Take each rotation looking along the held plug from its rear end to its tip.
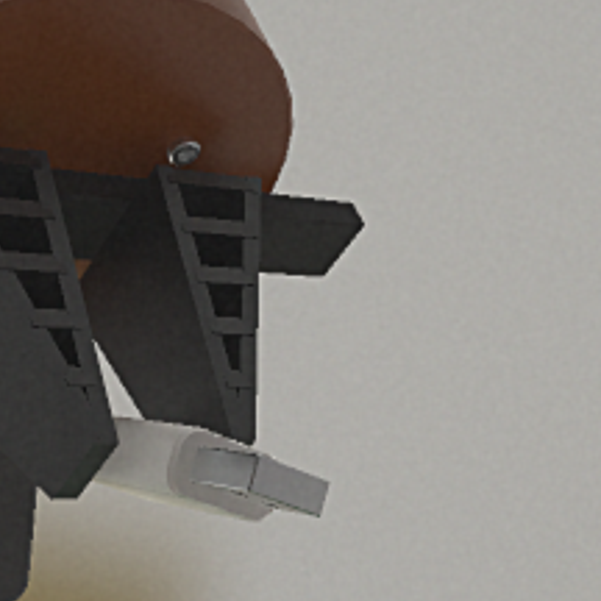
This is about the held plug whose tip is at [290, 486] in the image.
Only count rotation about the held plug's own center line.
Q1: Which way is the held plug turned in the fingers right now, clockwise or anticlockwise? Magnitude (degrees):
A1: 18° anticlockwise
